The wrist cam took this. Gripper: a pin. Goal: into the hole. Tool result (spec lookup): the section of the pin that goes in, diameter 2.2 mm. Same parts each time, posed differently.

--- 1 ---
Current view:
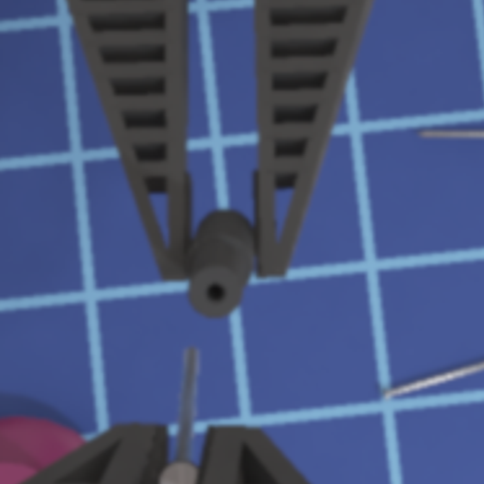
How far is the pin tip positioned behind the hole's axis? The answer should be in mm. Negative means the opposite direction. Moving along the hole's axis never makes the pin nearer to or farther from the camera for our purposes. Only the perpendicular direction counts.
+2.6
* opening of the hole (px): [214, 292]
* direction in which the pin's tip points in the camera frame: [-0.05, -0.27, 0.96]
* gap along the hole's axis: 22.3 mm

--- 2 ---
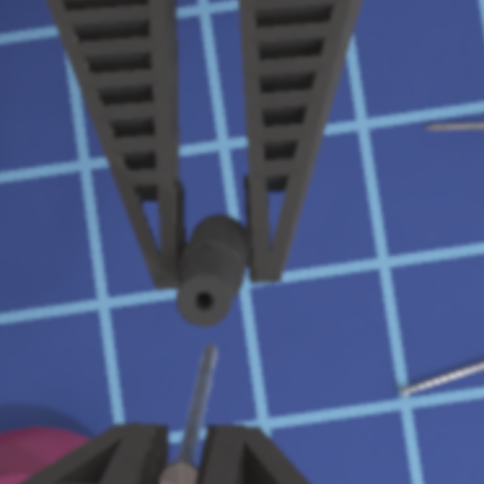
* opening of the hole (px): [203, 301]
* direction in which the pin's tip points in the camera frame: [0.02, -0.28, 0.96]
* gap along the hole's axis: 20.1 mm

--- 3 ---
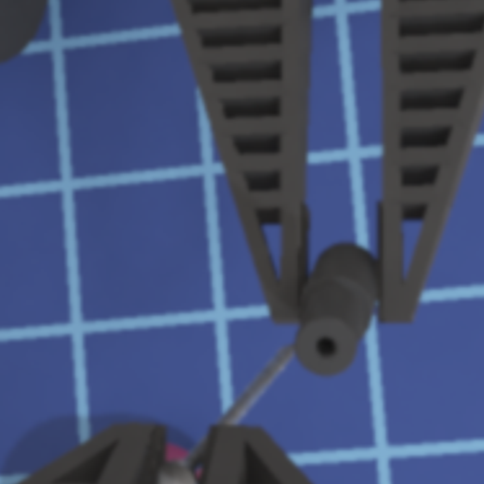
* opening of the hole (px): [325, 347]
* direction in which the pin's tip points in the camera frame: [0.30, -0.28, 0.91]
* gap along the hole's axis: 0.6 mm

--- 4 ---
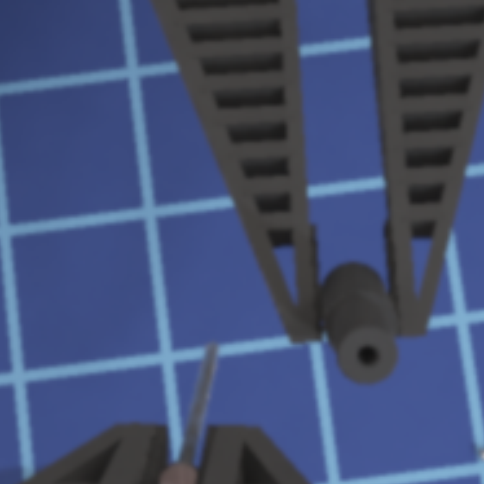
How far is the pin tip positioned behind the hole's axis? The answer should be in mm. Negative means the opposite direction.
-2.6
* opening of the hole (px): [367, 356]
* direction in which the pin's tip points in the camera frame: [0.02, -0.29, 0.96]
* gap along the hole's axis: 1.2 mm

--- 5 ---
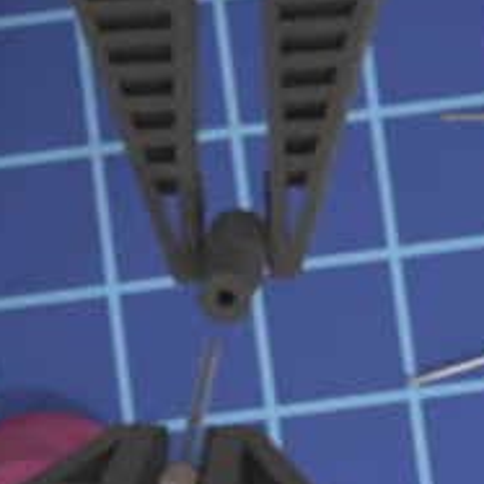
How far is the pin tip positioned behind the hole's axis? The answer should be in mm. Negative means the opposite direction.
0.0
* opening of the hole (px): [224, 298]
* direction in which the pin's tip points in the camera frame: [0.02, -0.30, 0.95]
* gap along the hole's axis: 19.8 mm

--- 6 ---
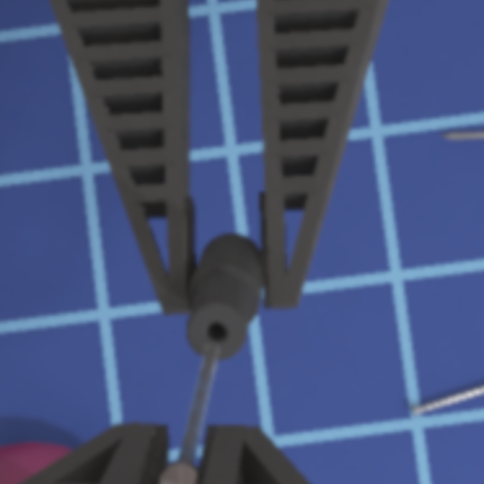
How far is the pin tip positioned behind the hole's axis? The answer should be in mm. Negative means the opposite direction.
0.0
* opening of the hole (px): [216, 332]
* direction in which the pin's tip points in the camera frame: [0.02, -0.29, 0.96]
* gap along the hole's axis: 4.3 mm

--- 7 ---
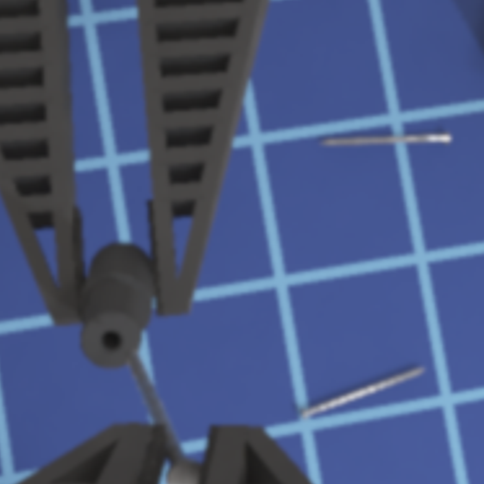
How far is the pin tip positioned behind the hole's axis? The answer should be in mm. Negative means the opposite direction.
-1.1
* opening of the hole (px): [110, 341]
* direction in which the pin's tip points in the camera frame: [-0.27, -0.27, 0.93]
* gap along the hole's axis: 5.4 mm

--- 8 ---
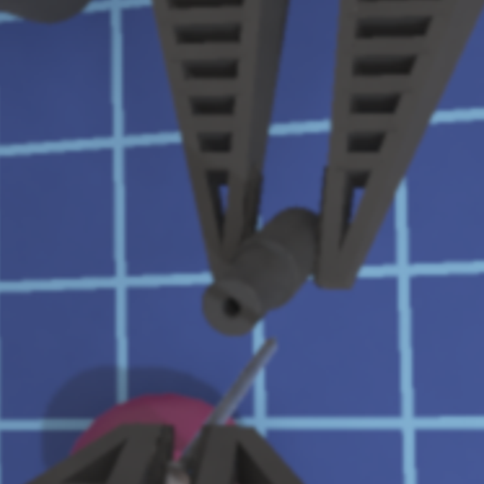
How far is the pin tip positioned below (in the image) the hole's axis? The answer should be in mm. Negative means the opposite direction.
+3.6
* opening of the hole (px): [230, 308]
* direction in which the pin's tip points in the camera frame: [0.25, -0.31, 0.92]
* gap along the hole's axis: 1.2 mm
